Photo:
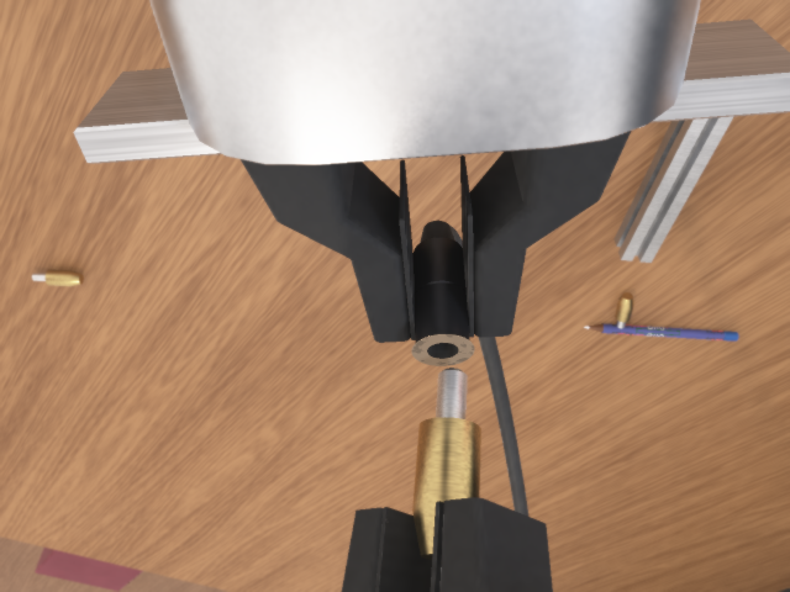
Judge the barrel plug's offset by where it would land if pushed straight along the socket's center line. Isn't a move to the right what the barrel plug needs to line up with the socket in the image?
No
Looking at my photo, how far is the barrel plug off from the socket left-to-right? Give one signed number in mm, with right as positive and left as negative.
+1.7 mm
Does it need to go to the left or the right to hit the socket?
left
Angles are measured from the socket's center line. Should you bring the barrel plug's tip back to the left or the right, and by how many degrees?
The left, 6°
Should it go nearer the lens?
Yes
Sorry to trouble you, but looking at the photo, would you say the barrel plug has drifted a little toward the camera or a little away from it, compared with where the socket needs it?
away
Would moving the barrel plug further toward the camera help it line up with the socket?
Yes
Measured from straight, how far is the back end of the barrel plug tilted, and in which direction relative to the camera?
4°, away from the camera
